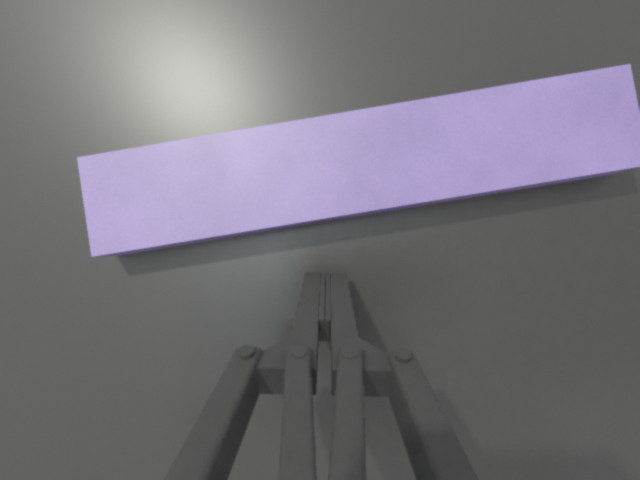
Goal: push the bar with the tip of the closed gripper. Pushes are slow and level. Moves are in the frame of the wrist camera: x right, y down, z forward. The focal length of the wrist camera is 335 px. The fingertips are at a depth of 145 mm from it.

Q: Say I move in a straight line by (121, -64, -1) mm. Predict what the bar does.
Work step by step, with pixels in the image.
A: The push goes from (325, 282) to (606, 133).
In the image, it goes mostly right.
The center of mass is at (356, 166).
The push's line passes below the center of mass.
Pushing right, below the center of mass, turns it counterclockwise.
Answer: It slides, and turns counterclockwise by about 10° (seen from above).

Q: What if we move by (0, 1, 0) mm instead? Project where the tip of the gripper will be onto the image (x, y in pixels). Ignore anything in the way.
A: (325, 285)
